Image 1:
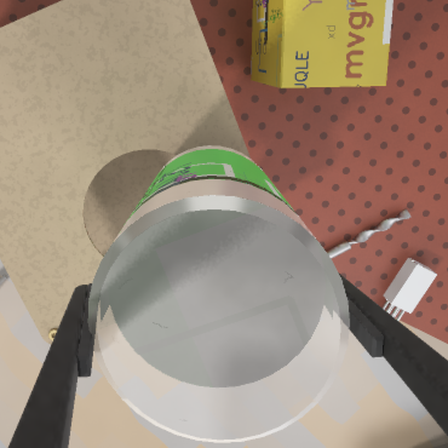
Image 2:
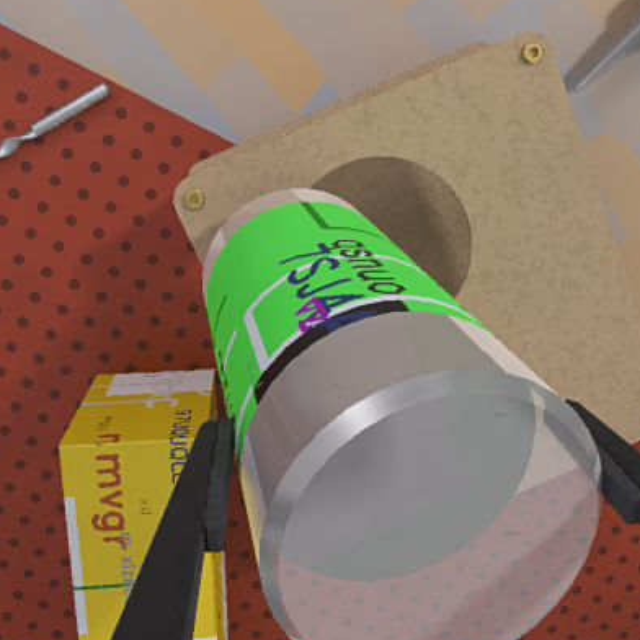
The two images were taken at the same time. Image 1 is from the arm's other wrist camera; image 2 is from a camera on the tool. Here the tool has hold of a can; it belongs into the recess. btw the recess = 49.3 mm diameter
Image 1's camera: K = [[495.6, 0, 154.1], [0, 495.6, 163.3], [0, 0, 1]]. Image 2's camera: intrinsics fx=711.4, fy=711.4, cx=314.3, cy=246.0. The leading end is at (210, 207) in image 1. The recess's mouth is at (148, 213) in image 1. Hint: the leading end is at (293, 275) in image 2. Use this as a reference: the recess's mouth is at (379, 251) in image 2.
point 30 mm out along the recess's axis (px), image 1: (150, 243)
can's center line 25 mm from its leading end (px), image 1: (211, 224)
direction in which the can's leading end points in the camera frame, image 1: [0.10, -0.13, 0.99]
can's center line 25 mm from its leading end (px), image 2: (315, 315)
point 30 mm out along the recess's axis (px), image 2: (403, 281)
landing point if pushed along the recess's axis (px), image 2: (292, 269)
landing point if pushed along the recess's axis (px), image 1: (208, 201)

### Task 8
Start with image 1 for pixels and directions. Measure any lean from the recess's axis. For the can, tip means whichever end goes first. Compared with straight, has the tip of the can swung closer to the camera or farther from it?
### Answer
farther

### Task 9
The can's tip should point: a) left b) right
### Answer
a

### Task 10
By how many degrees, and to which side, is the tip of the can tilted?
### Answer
6° to the right
